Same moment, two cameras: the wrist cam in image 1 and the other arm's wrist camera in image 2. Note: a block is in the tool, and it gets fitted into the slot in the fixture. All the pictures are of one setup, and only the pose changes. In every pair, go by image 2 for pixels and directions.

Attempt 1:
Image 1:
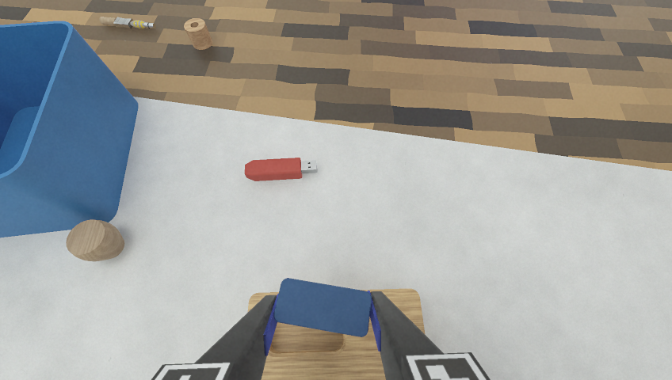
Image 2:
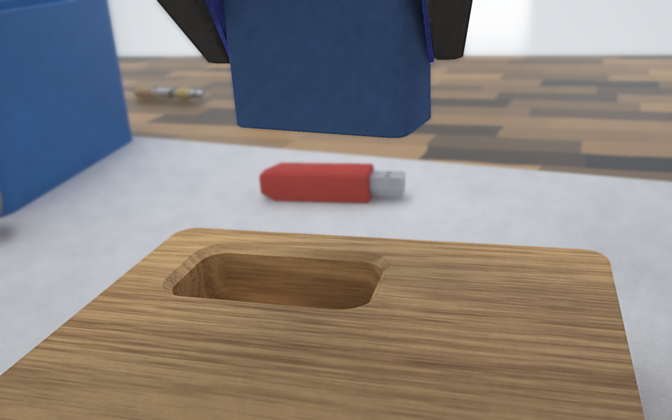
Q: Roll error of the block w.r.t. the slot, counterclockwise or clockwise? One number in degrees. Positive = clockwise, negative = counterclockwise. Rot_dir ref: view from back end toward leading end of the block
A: +11
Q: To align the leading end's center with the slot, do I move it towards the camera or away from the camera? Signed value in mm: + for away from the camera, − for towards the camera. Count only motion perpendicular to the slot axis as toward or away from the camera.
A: -3.3
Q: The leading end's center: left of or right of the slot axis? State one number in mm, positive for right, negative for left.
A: +13.4
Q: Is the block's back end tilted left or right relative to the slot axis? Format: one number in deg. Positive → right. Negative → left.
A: 0
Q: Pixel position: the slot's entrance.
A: [277, 272]
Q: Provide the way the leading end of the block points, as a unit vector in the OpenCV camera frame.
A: [0.06, 0.93, 0.36]

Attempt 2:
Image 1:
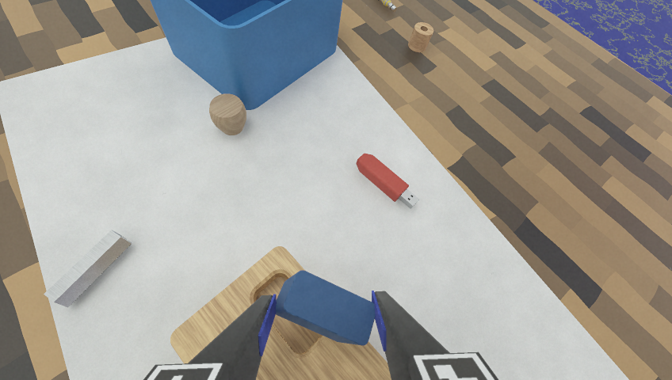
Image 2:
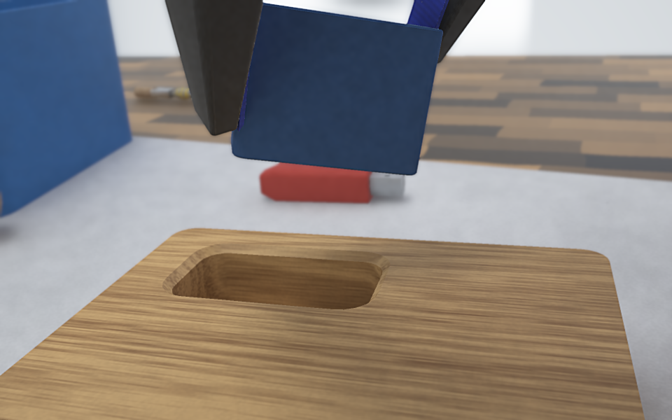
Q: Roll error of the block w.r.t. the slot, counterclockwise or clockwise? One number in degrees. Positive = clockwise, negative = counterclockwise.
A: -25
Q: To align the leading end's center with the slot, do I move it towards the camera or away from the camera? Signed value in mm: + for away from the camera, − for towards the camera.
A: -3.8
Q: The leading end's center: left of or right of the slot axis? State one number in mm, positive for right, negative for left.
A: +11.0
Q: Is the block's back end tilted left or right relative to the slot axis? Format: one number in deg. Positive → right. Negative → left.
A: +12
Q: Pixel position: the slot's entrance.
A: [277, 272]
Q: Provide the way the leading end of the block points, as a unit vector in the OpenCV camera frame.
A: [-0.15, 0.95, 0.29]

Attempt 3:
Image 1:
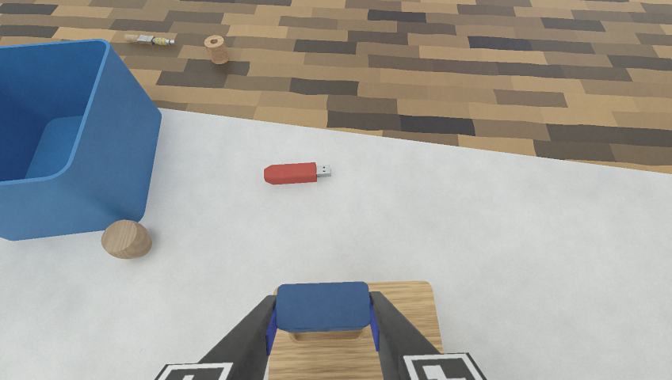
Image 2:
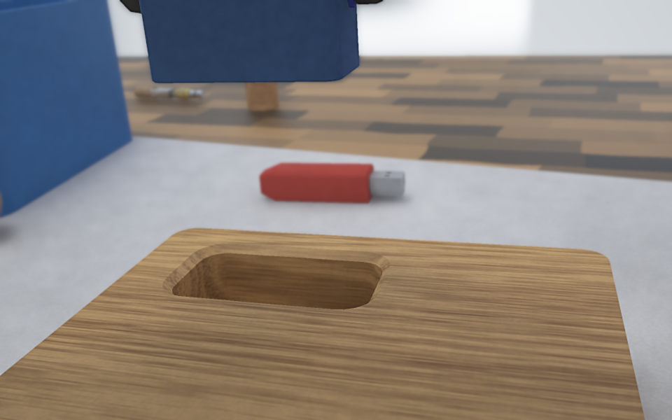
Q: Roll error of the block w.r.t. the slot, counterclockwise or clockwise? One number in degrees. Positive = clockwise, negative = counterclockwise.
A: 0
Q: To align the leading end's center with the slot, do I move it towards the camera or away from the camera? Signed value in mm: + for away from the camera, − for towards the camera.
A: 0.0
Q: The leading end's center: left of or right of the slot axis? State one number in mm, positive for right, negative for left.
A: 0.0
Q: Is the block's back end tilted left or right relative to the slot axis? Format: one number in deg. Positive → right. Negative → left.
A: 0
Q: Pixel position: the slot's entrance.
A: [277, 272]
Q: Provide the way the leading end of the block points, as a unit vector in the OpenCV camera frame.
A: [0.06, 0.93, 0.36]
